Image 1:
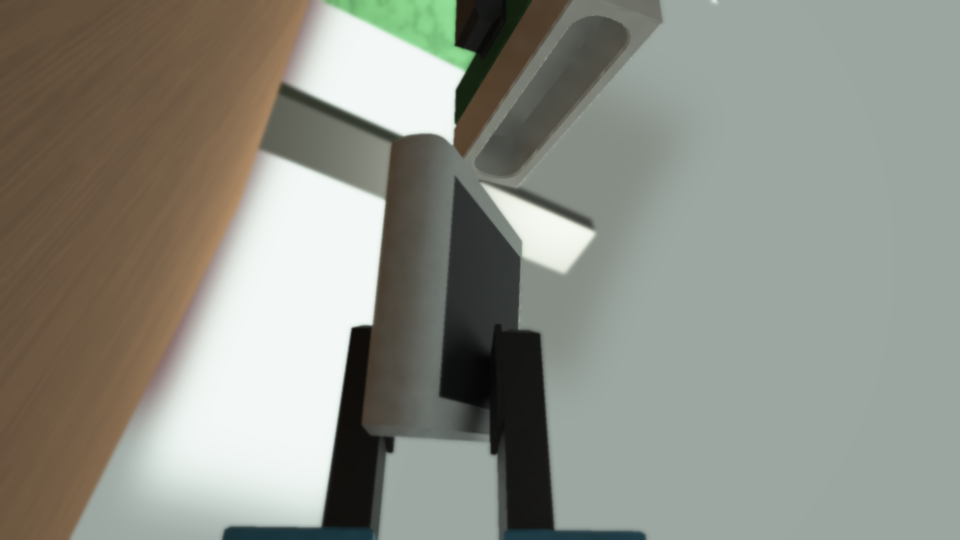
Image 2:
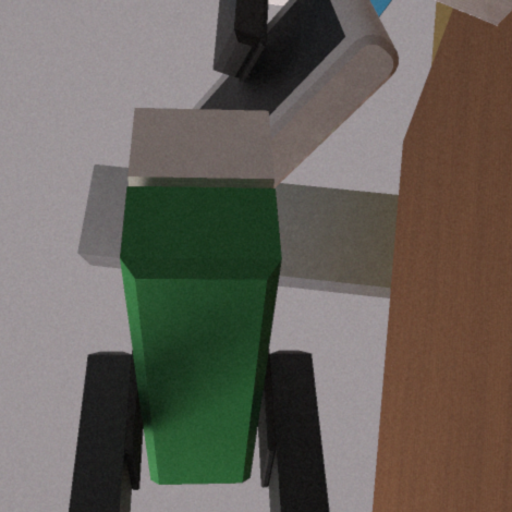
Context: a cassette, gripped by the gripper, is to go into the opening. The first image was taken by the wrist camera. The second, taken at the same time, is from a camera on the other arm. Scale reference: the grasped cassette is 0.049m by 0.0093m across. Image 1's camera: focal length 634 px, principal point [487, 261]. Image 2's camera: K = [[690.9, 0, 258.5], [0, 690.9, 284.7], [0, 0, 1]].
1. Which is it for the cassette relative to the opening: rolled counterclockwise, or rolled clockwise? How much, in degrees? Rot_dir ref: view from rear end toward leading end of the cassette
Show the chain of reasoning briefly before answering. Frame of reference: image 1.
Across its leading end, its midline runs from [449, 198] to [488, 196]
Matched to the opening, that would run from [449, 193] to [487, 201]
So it's rolled about 39° counterclockwise
=> counterclockwise, 39 degrees

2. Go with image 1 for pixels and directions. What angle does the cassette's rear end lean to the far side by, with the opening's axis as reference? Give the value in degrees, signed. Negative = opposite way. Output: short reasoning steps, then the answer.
If it were straight, the cassette would be seen about 59° from end-on
It's seen about 68° from end-on
Its rear end leans 68 - 59 = 9° to the far side, so its leading end points to the near side
=> 9

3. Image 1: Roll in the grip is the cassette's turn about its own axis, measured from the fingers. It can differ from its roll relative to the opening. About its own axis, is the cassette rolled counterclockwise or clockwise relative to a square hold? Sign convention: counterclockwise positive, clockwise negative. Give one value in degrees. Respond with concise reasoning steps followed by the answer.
Across its leading end, its midline runs from [449, 198] to [488, 196]
Square in the fingers, that would run from [448, 195] to [488, 198]
So it's rolled about 20° counterclockwise
=> 20

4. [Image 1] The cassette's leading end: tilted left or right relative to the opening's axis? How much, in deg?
right, 3 degrees

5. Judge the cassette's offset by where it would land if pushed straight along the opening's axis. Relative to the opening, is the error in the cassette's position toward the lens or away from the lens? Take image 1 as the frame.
Toward the lens

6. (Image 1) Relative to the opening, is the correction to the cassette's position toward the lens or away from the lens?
Away from the lens
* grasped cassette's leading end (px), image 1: [468, 197]
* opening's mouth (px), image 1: [540, 111]
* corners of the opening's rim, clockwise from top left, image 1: [582, 11], [638, 31], [511, 180], [468, 170]
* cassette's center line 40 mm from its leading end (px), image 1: [452, 439]
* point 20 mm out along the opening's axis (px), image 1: [543, 199]
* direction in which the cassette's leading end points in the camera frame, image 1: [0.05, -0.96, 0.28]
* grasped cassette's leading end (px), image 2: [287, 148]
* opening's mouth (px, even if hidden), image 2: [201, 255]
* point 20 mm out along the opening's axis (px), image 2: [201, 168]
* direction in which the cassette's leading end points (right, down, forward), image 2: [0.08, 0.67, -0.73]
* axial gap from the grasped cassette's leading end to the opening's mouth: 24.0 mm
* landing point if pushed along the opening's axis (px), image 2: [298, 250]
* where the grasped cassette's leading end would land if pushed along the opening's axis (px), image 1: [471, 86]
